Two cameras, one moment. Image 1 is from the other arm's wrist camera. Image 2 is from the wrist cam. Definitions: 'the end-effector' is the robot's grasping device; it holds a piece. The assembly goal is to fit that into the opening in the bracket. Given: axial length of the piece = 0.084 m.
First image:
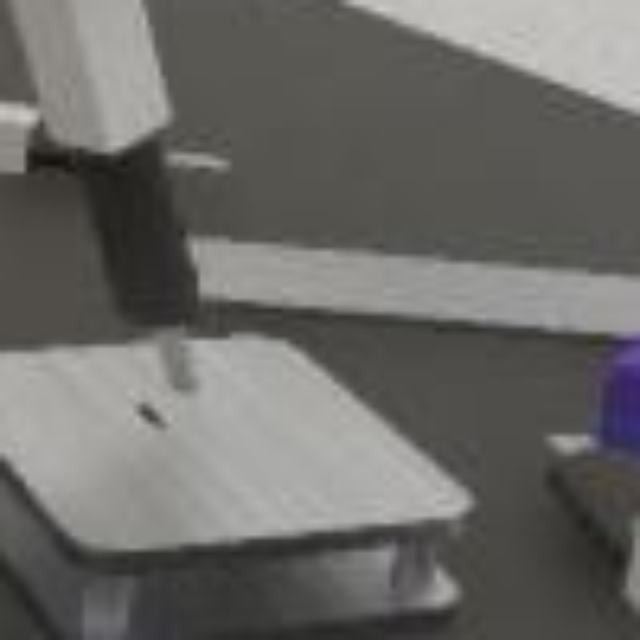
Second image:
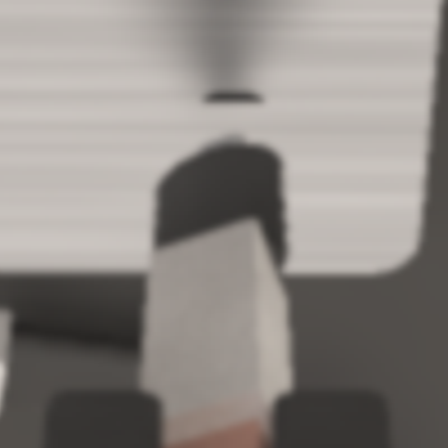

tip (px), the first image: (182, 390)

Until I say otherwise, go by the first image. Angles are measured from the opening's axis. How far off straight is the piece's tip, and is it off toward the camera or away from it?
9°, away from the camera
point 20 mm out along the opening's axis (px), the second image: (232, 224)
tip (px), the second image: (219, 140)
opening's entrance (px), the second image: (233, 97)
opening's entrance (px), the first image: (150, 415)
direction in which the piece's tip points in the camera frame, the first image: [0.24, 0.84, 0.48]
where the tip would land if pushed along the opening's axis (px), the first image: (179, 419)
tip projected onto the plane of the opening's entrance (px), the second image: (219, 118)
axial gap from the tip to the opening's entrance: 3.7 mm
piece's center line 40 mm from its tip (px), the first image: (99, 84)
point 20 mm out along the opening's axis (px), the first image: (166, 257)
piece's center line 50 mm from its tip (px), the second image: (218, 351)

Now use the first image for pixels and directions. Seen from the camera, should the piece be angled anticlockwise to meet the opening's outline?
No

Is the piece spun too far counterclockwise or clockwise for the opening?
Counterclockwise

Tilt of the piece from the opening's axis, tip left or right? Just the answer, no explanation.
right

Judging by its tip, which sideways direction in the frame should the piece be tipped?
Left

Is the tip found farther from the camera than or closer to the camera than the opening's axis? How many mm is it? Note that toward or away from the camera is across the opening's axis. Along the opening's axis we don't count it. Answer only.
0.0 mm

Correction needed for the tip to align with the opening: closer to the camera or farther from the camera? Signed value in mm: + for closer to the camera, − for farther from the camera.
0.0
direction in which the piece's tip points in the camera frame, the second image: [0.00, -0.43, 0.90]
